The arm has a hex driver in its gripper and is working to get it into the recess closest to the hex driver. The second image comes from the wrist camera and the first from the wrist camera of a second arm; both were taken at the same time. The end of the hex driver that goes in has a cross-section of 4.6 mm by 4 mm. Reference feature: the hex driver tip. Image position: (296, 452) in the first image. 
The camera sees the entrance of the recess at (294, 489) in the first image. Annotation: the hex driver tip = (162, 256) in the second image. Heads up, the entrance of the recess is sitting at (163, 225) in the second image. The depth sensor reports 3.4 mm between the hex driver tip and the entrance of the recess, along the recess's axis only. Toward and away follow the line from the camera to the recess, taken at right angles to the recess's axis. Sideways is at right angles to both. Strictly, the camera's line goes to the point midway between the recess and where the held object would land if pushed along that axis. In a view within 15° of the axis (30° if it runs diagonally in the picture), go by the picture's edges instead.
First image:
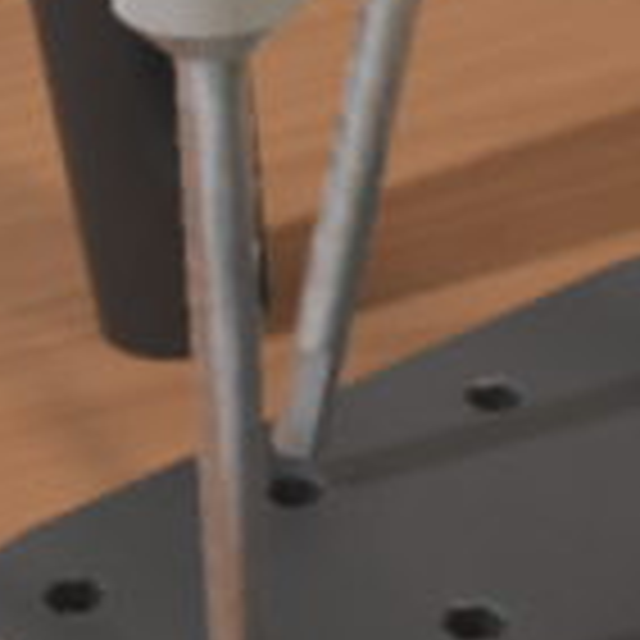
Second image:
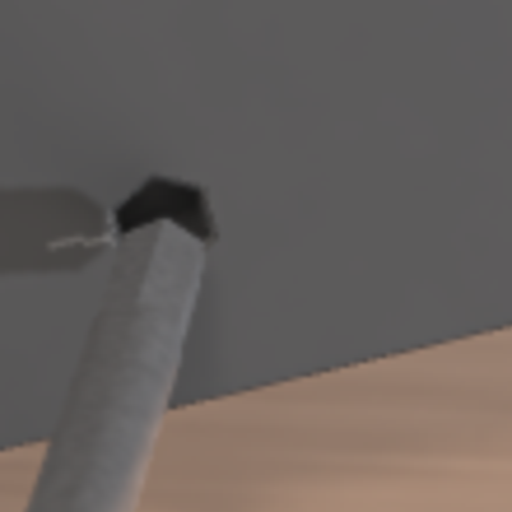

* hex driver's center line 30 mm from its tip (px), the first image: (368, 109)
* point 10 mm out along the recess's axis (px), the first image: (291, 390)
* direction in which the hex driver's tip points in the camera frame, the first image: [-0.16, 0.88, 0.45]
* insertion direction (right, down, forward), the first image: [0.06, 0.80, 0.60]
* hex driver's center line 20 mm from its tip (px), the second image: (103, 439)
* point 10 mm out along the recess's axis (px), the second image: (191, 298)
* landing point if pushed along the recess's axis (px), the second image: (153, 232)
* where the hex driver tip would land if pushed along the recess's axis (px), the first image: (297, 485)
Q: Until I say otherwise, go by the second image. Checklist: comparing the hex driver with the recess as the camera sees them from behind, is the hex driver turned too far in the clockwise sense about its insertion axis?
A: Yes
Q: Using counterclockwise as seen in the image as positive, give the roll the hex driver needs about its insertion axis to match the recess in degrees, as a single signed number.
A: 16
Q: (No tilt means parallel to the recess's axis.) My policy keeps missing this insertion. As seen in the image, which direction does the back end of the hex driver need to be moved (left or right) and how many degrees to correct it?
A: Right, 16 degrees
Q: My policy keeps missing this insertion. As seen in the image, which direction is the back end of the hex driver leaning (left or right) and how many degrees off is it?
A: Left, 16 degrees
